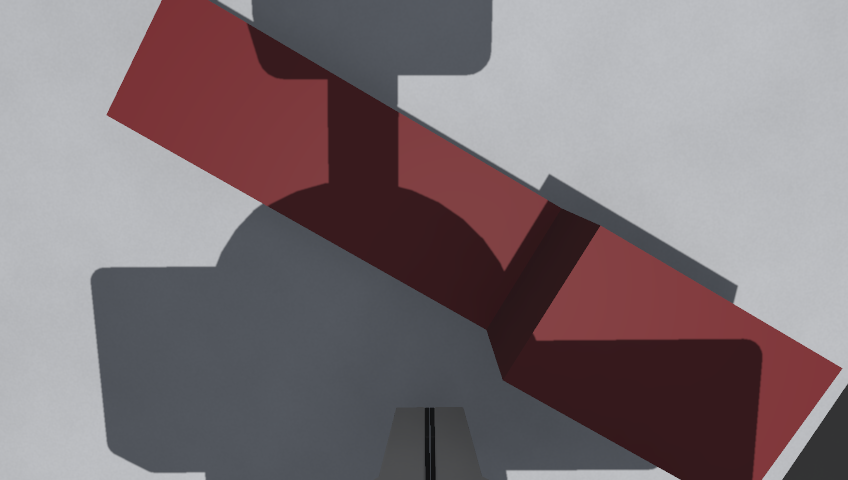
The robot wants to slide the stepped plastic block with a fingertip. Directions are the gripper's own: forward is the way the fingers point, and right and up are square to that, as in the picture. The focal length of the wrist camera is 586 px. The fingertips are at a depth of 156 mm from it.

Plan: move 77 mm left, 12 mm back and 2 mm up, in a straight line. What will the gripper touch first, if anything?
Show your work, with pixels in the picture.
Path of the gripper's tip: [430, 448] to [118, 466]
Height above the table: 11 mm to 23 mm
Nothing is in the way.
Answer: Nothing
